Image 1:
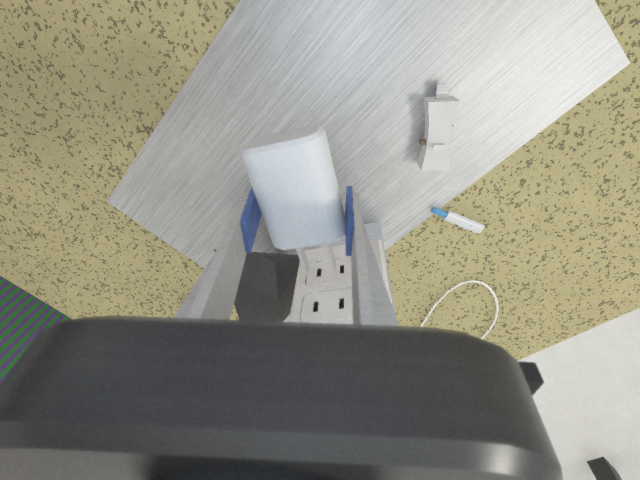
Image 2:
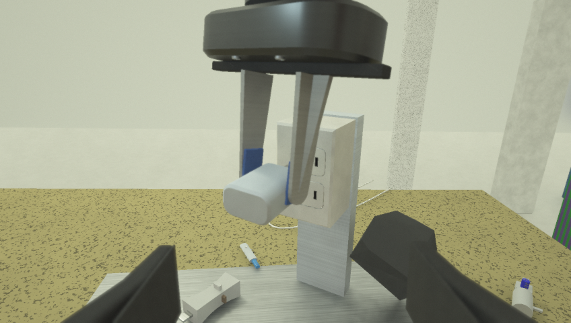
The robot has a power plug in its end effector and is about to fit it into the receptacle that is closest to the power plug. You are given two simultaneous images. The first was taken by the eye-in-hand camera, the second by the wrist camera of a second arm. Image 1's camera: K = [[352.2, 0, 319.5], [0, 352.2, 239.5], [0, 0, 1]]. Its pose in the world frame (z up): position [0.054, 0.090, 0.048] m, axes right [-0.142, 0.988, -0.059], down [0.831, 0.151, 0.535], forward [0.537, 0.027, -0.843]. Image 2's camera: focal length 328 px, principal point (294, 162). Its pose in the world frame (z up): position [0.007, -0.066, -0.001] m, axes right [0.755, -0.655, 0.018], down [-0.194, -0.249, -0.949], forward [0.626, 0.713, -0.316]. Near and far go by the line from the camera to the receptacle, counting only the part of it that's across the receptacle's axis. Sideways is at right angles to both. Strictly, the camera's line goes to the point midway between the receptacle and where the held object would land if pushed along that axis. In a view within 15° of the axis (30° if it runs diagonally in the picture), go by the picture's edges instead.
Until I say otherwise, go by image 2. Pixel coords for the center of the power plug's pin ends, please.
(295, 170)
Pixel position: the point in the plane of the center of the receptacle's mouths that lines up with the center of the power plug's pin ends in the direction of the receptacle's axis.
(308, 163)
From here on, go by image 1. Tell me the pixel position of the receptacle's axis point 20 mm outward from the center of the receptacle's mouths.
(319, 272)
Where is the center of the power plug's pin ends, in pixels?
(320, 270)
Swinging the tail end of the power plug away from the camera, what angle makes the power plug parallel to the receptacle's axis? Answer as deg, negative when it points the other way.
-1.1
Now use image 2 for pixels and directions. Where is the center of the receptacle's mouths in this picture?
(308, 160)
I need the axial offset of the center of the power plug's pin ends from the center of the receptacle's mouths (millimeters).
19.6 mm
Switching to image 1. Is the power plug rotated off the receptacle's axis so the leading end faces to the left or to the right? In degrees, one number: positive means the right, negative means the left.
+1.1
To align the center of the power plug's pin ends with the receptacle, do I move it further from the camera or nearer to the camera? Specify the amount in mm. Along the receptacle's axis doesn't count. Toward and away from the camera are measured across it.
Nearer, 1.9 mm
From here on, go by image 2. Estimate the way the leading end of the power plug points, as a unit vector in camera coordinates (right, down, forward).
[0.46, -0.29, 0.84]
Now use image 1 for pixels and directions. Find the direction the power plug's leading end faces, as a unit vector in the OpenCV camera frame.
[0.24, 0.84, 0.50]
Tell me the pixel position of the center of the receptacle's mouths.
(328, 305)
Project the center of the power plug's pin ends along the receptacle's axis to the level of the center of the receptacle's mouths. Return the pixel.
(329, 301)
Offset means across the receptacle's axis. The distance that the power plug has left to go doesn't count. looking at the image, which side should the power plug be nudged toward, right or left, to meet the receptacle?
left
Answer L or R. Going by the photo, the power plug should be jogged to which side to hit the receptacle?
L
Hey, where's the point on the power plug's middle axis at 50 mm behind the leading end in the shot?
(290, 167)
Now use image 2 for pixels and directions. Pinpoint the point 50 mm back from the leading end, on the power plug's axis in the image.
(256, 197)
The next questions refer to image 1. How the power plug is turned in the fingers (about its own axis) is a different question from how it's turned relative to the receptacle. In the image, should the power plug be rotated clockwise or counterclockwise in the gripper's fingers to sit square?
counterclockwise
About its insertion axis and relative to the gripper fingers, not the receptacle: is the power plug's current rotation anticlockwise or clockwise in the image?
clockwise
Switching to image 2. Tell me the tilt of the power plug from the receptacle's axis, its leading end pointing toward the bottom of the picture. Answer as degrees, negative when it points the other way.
-1.5
